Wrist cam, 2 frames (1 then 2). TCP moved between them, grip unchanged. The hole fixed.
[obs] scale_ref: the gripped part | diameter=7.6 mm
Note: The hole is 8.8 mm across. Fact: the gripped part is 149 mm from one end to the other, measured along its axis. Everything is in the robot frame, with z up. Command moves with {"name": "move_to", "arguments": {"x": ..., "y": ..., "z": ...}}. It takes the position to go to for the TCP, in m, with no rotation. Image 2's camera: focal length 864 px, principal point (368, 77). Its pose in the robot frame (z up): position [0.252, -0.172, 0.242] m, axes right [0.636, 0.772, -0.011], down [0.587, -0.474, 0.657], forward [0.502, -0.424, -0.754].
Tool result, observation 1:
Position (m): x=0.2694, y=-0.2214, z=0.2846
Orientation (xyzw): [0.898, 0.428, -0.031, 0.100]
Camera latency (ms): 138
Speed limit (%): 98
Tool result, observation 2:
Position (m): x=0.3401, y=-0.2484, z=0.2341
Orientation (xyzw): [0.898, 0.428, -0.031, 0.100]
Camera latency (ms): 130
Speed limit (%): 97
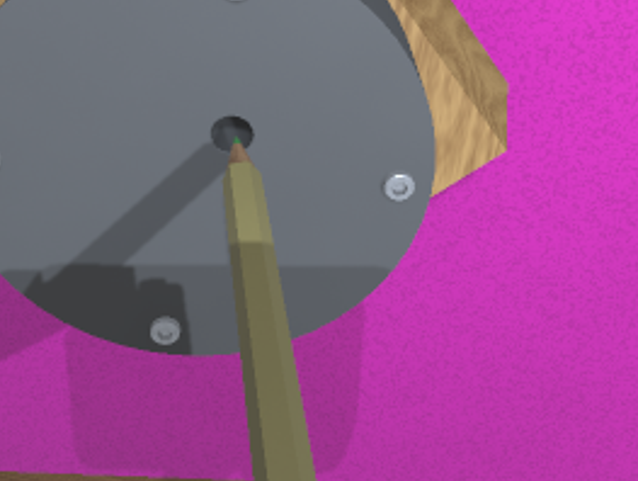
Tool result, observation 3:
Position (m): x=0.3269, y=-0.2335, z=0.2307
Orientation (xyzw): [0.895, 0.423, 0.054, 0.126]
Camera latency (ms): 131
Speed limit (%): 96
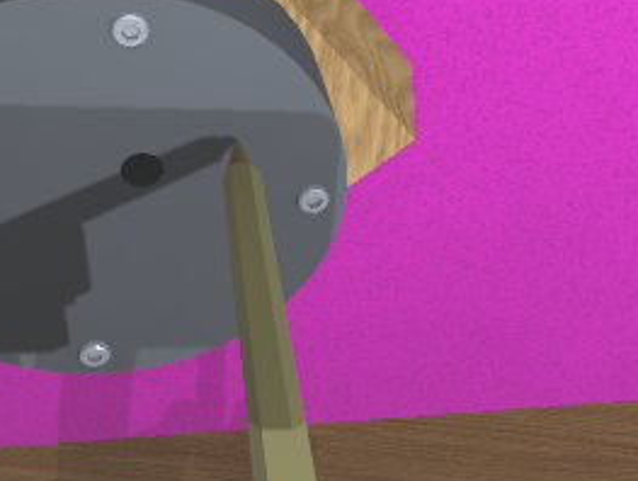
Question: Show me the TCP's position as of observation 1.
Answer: x=0.2694, y=-0.2214, z=0.2846
